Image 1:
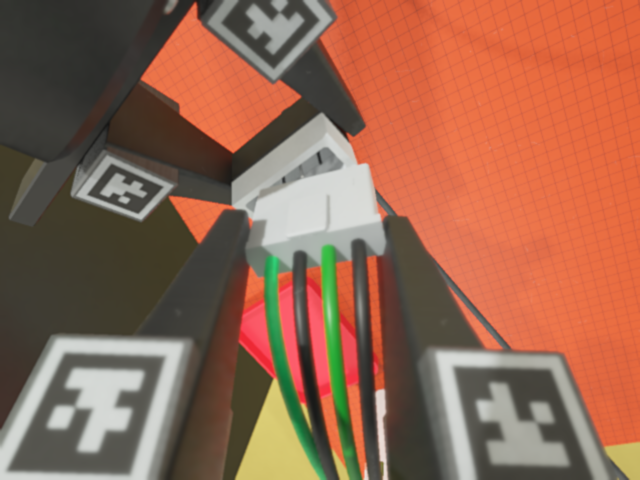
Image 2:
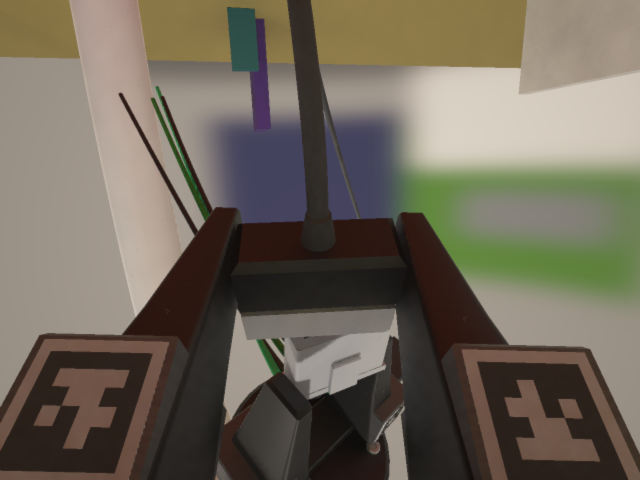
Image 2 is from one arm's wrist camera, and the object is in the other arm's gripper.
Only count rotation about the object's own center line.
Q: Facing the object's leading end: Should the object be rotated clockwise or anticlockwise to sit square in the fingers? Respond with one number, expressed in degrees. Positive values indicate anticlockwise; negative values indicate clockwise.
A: +19

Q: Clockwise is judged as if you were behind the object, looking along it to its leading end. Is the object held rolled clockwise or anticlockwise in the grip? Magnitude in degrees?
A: anticlockwise, 19°

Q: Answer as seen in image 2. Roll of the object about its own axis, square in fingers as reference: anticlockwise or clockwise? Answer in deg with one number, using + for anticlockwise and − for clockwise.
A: -19

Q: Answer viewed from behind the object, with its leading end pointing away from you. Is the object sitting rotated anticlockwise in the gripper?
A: yes

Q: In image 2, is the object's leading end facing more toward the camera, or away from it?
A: toward
